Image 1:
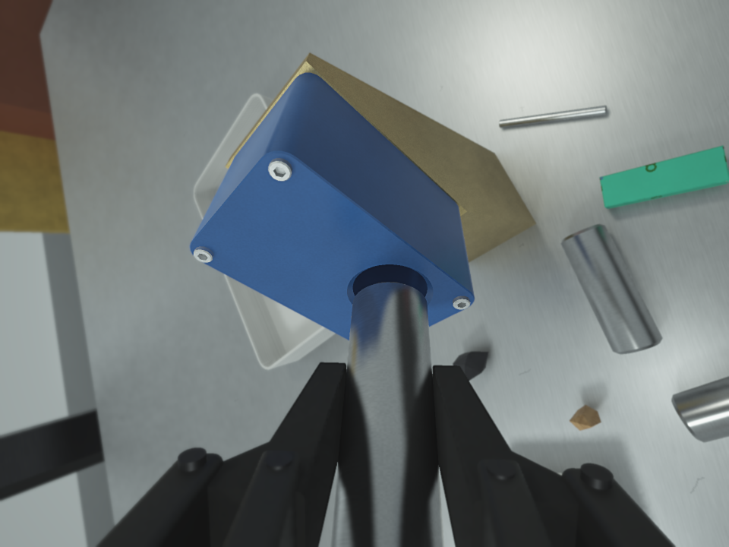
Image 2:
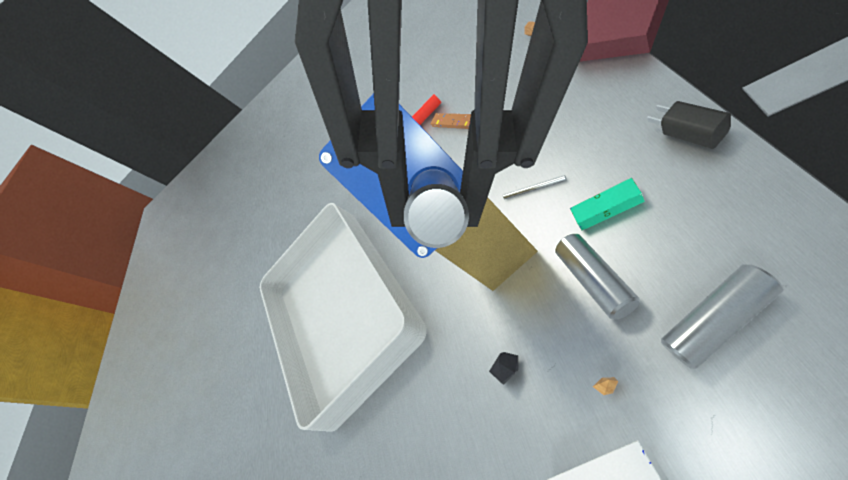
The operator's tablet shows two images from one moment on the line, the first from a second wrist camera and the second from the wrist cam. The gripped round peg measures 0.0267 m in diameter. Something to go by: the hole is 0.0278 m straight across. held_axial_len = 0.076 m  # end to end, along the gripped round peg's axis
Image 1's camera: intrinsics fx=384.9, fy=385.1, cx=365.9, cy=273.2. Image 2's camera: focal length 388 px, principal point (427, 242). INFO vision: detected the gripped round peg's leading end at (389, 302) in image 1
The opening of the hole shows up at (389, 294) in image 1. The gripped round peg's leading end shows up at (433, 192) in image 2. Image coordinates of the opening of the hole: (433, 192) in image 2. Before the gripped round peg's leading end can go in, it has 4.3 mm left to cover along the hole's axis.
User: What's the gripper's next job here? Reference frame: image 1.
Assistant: Move the gripped round peg 0.5 mm further from the camera. Then push it straight in.
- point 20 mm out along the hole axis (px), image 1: (389, 340)
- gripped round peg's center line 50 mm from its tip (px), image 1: (388, 446)
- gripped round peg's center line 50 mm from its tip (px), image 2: (435, 206)
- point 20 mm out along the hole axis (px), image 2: (433, 197)
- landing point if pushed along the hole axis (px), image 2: (433, 191)
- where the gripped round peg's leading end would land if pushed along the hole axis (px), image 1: (389, 293)
